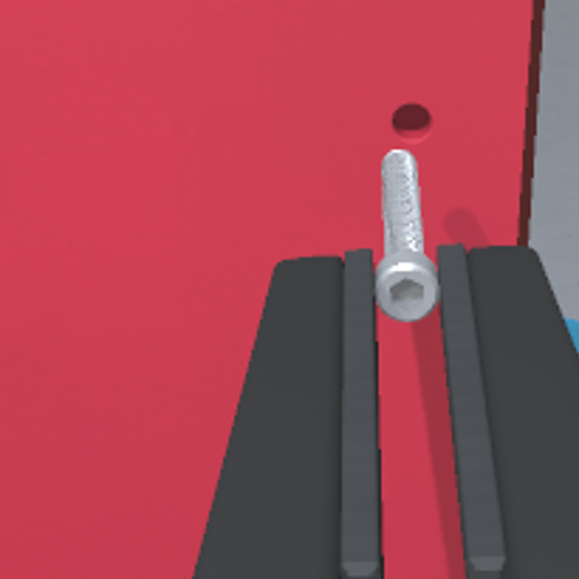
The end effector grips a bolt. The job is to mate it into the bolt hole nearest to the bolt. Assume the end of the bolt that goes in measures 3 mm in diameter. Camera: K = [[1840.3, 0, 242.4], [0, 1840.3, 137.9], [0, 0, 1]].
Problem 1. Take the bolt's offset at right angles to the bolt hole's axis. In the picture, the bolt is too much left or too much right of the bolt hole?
Too much left

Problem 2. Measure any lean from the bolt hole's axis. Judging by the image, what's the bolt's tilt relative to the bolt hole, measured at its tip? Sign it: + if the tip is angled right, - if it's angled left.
-2.0°

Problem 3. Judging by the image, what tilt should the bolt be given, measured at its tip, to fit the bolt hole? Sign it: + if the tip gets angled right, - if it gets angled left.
2.0°
